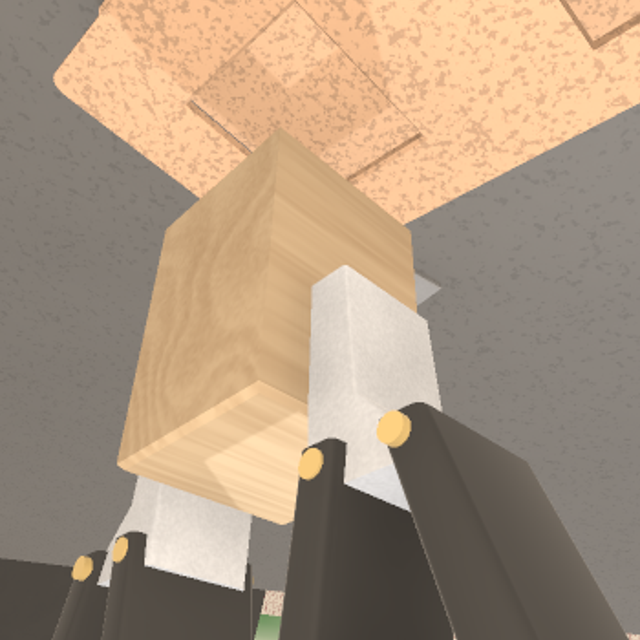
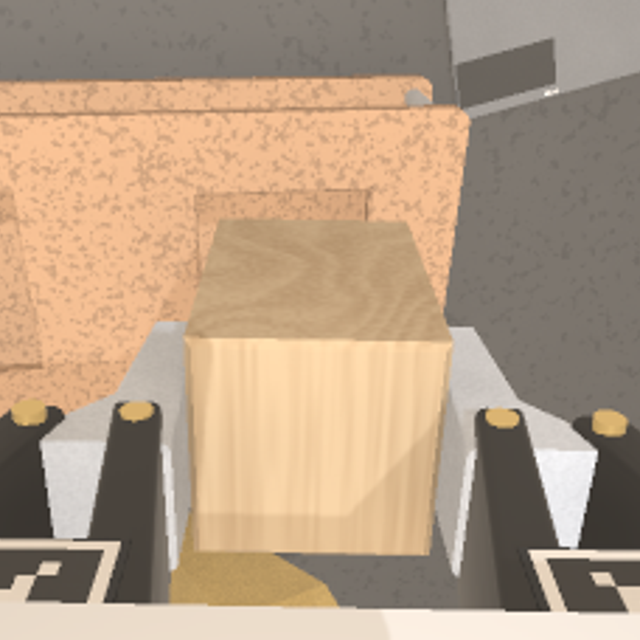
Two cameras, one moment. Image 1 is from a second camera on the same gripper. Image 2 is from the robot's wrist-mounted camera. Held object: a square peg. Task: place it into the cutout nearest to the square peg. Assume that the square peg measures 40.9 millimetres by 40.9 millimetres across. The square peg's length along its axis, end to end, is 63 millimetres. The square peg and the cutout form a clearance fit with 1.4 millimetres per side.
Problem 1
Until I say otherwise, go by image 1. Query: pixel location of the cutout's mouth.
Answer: (301, 122)
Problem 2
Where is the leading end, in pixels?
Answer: (288, 226)
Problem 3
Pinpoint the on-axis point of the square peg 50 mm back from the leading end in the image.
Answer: (276, 409)
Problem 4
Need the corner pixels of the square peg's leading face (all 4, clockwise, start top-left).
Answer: (174, 225), (281, 130), (403, 227), (294, 299)
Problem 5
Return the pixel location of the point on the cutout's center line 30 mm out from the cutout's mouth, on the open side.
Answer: (272, 207)
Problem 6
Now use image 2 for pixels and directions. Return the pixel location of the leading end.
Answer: (310, 304)
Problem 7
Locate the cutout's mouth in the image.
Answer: (283, 273)
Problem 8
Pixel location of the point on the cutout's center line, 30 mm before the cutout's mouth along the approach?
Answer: (302, 330)
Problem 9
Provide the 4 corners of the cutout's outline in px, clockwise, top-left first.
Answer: (197, 197), (369, 191), (358, 338), (204, 348)
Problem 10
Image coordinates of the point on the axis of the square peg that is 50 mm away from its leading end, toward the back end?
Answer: (313, 416)
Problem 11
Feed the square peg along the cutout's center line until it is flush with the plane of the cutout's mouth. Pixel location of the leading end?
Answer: (291, 249)
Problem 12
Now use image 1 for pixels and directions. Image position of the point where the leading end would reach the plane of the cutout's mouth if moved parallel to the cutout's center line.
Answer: (315, 143)
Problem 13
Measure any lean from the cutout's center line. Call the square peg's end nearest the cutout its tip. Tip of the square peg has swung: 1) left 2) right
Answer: 1
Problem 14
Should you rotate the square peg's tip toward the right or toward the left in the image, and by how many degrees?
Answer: Toward the right, 9.6°
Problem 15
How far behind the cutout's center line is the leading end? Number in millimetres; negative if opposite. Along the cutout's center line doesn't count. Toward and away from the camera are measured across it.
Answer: +5
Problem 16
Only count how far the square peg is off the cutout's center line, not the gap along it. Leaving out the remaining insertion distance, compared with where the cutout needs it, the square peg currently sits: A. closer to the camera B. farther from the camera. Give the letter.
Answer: B
